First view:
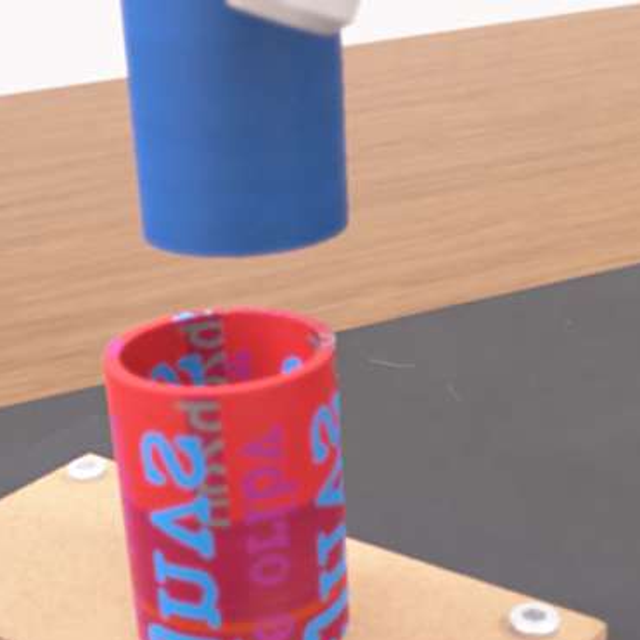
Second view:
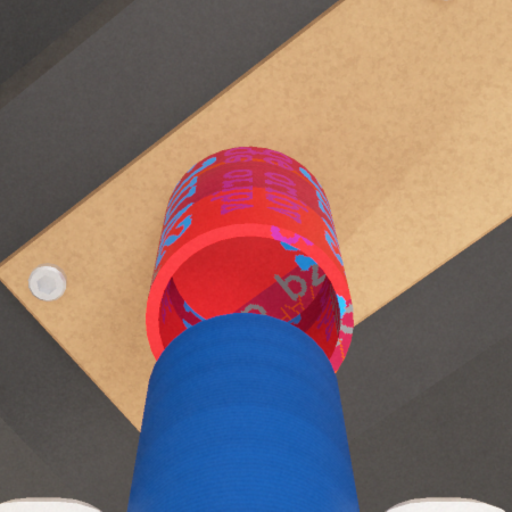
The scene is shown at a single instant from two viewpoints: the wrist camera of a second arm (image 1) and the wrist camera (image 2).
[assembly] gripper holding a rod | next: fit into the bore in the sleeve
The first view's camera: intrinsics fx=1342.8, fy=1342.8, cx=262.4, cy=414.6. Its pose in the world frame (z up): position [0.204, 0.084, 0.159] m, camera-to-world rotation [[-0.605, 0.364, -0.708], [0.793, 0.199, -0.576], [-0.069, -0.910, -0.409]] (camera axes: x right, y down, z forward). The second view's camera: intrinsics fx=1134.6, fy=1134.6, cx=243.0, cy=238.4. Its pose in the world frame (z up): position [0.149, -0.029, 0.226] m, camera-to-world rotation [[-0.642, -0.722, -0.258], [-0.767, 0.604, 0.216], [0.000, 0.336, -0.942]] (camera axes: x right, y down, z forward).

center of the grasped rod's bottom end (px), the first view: [245, 226]
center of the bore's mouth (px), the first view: [219, 347]
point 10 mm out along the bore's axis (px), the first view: [211, 249]
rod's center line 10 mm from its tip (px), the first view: [238, 121]
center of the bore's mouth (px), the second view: [249, 321]
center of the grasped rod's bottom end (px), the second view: [243, 401]
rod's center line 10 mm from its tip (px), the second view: [243, 452]
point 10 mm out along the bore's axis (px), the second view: [250, 361]
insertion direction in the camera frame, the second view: [0.00, -0.34, 0.94]
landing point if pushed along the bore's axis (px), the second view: [243, 350]
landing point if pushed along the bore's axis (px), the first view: [254, 344]

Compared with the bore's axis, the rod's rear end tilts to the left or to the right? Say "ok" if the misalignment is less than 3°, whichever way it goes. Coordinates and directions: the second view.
ok

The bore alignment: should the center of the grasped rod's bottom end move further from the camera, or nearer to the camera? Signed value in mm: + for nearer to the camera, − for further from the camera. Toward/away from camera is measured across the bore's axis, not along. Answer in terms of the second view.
3.4

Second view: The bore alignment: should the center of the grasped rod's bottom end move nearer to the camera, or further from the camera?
nearer

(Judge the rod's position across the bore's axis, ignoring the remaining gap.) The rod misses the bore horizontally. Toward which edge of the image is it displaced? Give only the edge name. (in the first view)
right

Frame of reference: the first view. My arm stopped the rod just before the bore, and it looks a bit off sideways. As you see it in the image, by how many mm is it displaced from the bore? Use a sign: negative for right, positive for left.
-3.5 mm
